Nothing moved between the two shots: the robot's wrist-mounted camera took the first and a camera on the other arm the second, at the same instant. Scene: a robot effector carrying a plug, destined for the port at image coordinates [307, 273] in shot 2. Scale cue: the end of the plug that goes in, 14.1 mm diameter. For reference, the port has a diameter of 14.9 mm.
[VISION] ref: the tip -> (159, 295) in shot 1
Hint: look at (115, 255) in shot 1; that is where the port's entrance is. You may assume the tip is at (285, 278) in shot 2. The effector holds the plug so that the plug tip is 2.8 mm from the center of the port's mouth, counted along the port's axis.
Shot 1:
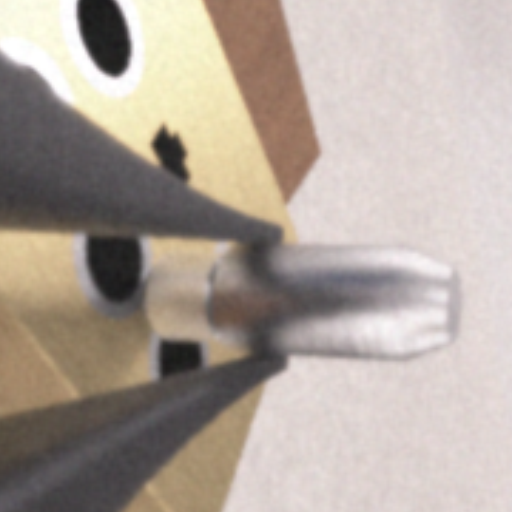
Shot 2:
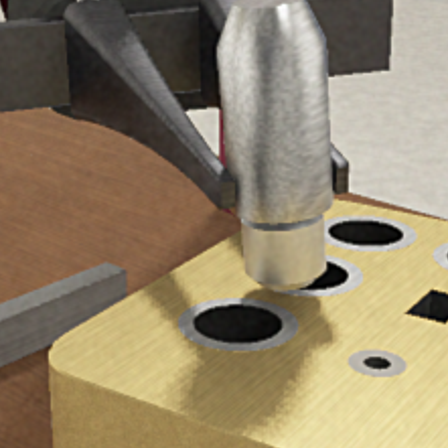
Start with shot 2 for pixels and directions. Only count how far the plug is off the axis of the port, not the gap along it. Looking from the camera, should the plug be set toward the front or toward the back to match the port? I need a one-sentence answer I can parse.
It should be set toward the back.
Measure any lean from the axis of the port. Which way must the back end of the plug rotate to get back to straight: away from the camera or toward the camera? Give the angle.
Away from the camera, 2°
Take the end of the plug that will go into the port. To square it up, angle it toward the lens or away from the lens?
Toward the lens
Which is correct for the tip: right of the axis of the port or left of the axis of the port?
left
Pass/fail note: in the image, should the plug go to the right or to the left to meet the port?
To the right
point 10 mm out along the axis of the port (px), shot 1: (174, 250)
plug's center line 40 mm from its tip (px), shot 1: (398, 303)
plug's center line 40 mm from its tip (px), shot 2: (271, 54)
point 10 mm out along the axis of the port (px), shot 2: (309, 222)
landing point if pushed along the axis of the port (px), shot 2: (285, 292)
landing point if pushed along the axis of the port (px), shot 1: (144, 296)
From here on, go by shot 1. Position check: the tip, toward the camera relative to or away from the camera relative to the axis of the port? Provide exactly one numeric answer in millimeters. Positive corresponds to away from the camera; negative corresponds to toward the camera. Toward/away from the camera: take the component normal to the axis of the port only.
6.8
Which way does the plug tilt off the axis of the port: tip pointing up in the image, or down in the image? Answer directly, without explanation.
up
